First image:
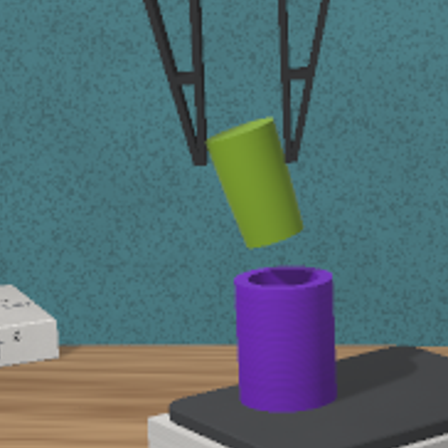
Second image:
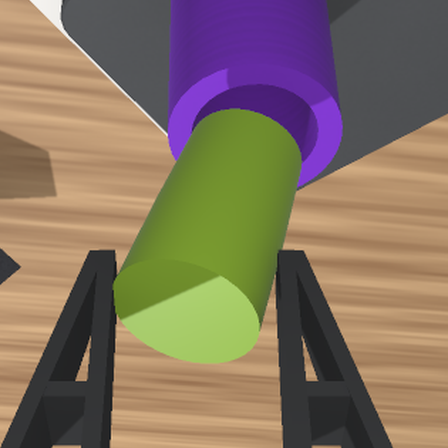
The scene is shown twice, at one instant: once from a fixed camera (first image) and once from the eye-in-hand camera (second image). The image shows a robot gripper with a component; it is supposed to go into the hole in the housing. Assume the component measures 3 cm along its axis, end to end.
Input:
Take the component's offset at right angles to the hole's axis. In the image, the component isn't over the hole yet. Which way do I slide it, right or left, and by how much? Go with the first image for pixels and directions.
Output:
Right, 2 mm
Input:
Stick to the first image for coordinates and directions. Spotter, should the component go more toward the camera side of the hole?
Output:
Yes
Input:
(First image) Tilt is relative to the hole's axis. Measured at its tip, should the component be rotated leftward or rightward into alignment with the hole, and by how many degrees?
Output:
Leftward, 16°
